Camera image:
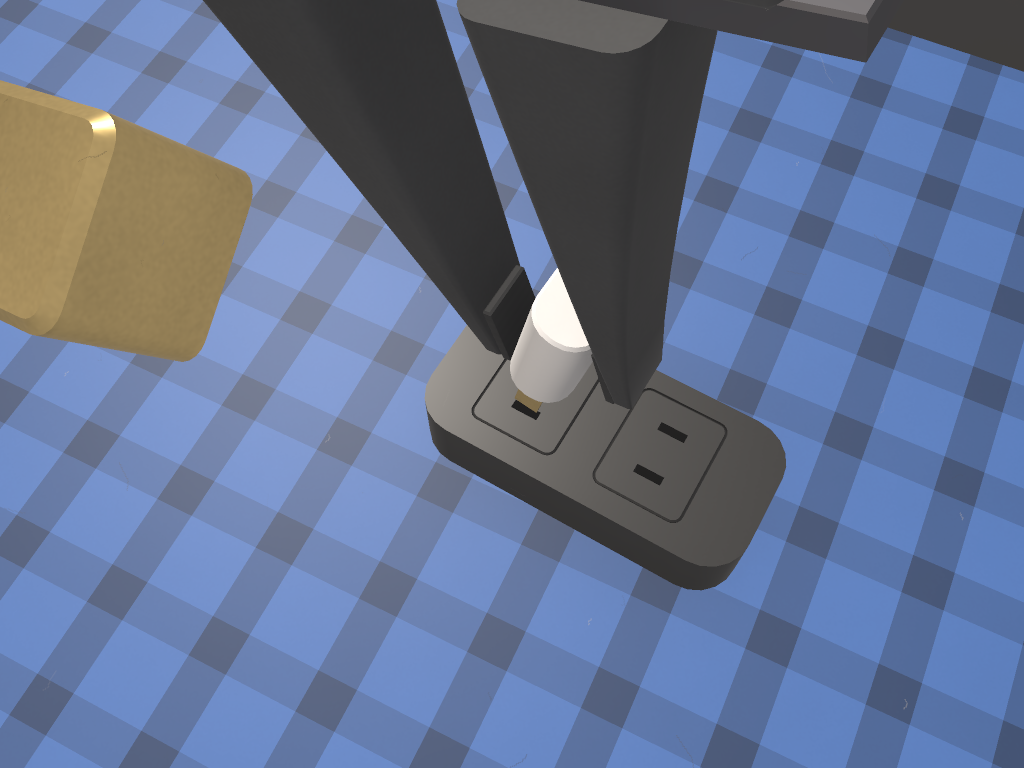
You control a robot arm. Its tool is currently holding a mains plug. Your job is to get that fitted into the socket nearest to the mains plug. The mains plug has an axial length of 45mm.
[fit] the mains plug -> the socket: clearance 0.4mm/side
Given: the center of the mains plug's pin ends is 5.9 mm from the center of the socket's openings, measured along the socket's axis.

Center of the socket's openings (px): (538, 389)
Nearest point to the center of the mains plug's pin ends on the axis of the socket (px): (539, 378)
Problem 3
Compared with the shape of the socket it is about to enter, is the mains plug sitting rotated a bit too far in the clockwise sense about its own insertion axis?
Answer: Yes
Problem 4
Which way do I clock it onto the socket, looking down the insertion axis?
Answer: Counterclockwise
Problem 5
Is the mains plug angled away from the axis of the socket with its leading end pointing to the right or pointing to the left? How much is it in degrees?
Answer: Left, 9°
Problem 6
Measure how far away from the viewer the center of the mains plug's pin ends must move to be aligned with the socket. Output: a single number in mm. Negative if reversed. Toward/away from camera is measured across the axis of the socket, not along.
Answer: 1.3
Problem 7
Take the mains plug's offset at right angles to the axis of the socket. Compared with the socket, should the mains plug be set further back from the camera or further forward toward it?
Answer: Further back
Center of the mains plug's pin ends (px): (540, 383)
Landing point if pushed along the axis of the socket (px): (540, 394)
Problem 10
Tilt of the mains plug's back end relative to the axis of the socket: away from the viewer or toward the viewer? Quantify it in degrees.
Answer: Toward, 5°
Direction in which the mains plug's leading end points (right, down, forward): [-0.15, 0.36, 0.92]
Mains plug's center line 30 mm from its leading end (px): (565, 332)
